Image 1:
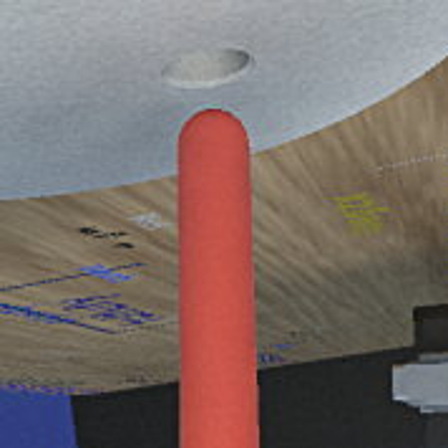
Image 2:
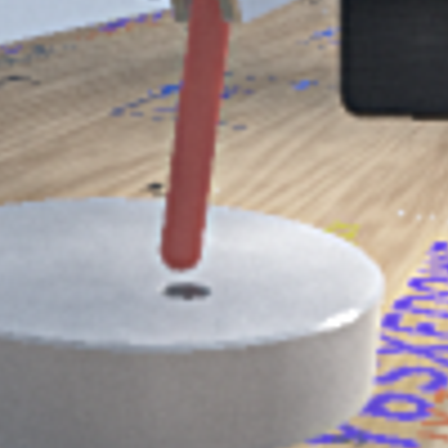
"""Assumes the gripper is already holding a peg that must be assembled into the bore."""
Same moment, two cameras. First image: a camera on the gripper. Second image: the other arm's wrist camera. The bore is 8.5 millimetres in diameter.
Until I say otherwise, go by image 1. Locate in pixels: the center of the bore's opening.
[208, 69]
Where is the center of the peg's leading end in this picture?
[212, 116]
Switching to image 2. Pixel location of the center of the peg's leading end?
[178, 271]
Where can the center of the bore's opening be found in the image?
[184, 290]
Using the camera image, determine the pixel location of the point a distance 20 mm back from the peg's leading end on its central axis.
[192, 156]
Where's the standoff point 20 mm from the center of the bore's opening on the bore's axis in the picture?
[190, 178]
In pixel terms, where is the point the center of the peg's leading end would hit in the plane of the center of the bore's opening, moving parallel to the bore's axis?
[177, 293]
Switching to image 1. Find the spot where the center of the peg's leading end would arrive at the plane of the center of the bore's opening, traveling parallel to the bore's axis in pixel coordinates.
[207, 77]
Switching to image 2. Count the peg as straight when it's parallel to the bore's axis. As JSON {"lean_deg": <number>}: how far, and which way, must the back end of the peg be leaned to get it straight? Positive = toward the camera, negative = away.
{"lean_deg": 17}
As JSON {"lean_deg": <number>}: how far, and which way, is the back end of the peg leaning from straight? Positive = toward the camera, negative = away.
{"lean_deg": -17}
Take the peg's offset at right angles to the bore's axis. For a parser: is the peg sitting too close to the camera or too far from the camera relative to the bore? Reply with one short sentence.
It is too close to the camera.
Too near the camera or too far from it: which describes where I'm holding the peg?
Too near the camera.
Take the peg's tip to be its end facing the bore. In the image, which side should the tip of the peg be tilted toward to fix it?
Right
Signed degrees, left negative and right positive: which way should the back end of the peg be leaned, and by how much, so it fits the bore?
-4°
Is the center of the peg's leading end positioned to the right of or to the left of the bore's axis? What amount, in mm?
Left, 1 mm
